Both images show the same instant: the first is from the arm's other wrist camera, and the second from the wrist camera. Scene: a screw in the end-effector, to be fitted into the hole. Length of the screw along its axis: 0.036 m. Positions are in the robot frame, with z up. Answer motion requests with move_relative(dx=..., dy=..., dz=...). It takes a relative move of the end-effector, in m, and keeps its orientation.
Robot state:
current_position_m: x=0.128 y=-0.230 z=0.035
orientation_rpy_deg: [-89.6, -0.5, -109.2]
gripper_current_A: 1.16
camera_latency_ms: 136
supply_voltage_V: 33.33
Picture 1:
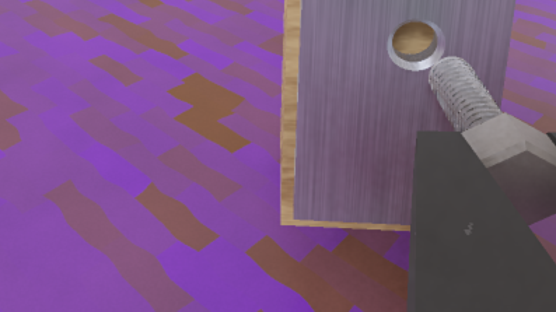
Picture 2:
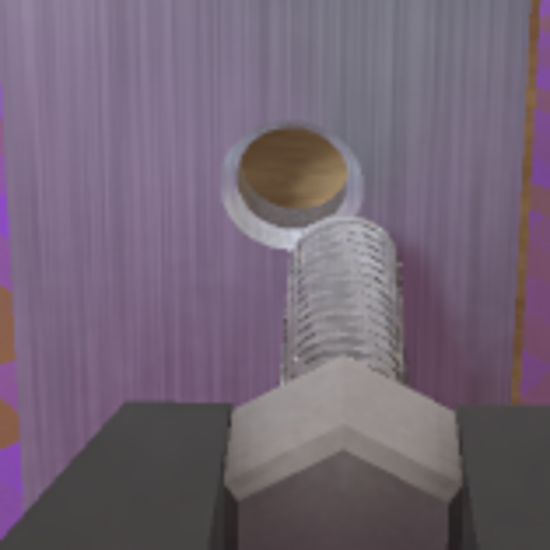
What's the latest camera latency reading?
136 ms
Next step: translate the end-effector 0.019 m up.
move_relative(dx=0.000, dy=0.000, dz=0.019)
